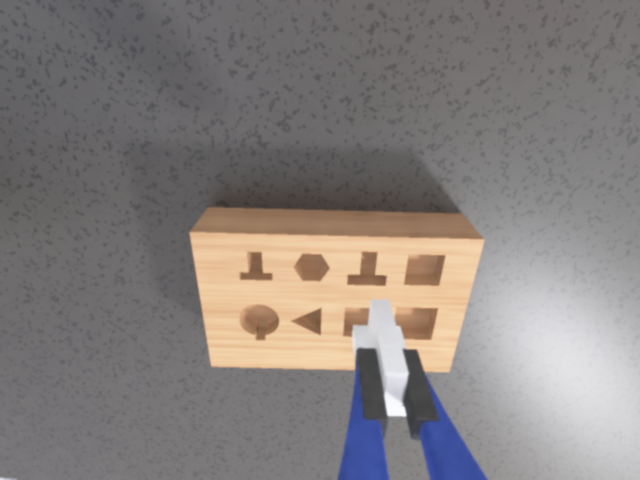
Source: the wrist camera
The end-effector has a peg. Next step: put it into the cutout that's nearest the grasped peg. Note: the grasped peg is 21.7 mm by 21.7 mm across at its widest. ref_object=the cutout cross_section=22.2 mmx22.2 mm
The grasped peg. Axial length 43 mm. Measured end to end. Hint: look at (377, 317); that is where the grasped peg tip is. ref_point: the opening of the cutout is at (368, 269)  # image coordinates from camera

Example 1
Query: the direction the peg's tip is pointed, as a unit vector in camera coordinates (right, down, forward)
[0.01, -0.47, 0.88]
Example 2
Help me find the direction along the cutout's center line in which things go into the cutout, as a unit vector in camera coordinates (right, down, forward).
[0.01, -0.47, 0.88]
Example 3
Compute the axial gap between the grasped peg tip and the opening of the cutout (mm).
41
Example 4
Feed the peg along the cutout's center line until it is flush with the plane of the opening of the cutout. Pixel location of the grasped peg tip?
(367, 268)
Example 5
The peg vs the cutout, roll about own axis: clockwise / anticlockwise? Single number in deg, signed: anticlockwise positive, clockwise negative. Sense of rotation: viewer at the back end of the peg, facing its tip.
0.0
